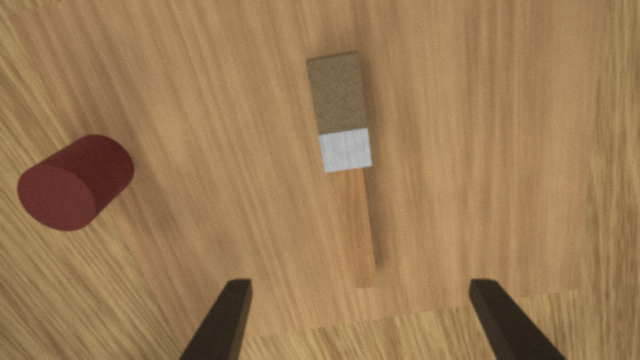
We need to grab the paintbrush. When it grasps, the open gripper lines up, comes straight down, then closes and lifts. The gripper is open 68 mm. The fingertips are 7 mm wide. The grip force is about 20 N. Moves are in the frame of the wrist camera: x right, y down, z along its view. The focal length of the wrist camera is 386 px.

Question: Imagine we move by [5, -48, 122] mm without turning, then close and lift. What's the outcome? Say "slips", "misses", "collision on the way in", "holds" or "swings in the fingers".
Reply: misses

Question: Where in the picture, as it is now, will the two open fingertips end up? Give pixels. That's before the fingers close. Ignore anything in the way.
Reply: [294, 156] and [403, 155]

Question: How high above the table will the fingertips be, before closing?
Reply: 18 mm
